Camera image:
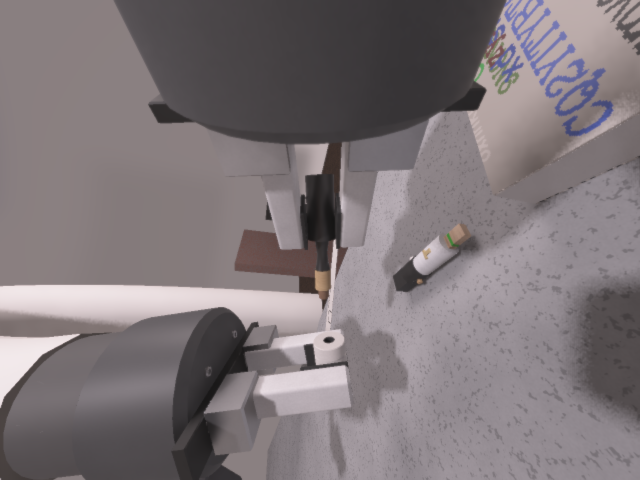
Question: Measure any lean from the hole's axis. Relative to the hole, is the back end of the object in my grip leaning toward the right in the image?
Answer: Yes

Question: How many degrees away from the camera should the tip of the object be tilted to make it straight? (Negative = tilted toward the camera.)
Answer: -4°

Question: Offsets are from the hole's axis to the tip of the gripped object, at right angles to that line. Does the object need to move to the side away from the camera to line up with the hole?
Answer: No

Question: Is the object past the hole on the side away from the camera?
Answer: Yes
